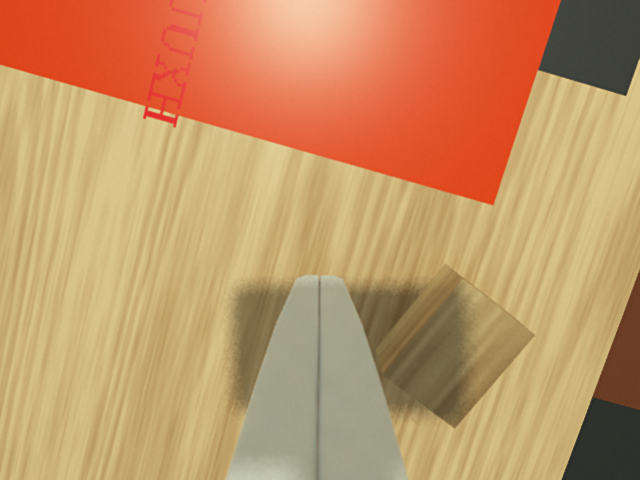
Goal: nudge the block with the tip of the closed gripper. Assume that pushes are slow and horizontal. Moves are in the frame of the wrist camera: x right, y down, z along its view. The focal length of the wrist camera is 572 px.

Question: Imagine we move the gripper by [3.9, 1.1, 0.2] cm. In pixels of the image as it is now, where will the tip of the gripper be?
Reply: [483, 328]

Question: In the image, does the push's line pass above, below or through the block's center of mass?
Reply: Above it

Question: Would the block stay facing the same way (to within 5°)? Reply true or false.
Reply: false
